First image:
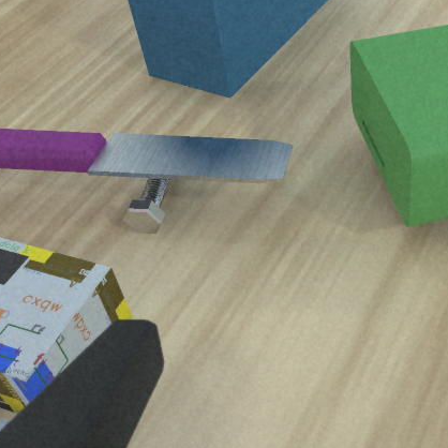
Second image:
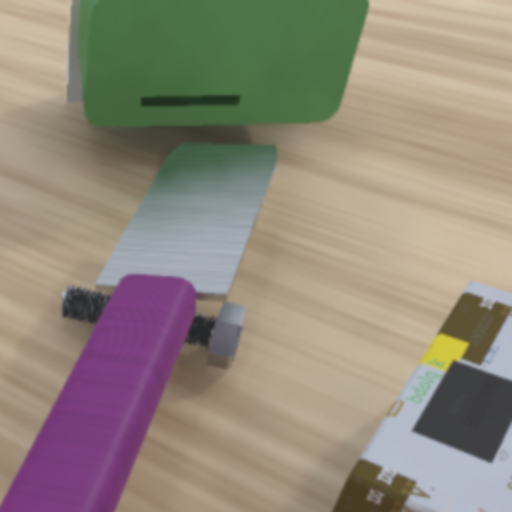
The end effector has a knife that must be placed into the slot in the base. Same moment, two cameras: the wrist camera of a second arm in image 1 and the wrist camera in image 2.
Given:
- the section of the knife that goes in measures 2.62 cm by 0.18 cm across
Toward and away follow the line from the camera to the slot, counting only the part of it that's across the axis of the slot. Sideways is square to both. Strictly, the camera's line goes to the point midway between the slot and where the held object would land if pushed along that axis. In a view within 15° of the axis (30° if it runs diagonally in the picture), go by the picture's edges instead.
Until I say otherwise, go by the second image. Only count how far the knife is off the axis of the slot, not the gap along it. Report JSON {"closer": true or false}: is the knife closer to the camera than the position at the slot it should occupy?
{"closer": true}
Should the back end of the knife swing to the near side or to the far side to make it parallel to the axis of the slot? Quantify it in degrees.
Far side, 10°
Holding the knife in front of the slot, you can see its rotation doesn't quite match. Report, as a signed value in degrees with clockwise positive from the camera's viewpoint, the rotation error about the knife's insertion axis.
-8 degrees
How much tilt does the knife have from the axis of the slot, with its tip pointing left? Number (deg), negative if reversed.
-18
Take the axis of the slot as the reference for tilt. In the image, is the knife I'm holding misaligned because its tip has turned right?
Yes
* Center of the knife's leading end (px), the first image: [288, 162]
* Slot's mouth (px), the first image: [373, 143]
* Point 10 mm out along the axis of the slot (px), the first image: [346, 148]
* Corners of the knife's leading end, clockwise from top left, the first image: [292, 144], [293, 147], [283, 180], [282, 178]
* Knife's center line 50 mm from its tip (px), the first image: [149, 155]
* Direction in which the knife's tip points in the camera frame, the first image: [1.00, 0.06, -0.06]
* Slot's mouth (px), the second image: [190, 100]
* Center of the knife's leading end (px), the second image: [227, 146]
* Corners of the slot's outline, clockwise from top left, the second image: [141, 96], [240, 94], [238, 105], [140, 107]
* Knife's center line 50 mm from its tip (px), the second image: [179, 247]
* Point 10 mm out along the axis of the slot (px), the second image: [195, 116]
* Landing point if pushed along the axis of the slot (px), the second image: [208, 90]
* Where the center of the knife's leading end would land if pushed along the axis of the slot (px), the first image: [376, 144]
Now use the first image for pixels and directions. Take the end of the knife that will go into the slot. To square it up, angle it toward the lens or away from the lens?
Away from the lens
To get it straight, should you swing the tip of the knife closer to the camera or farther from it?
farther
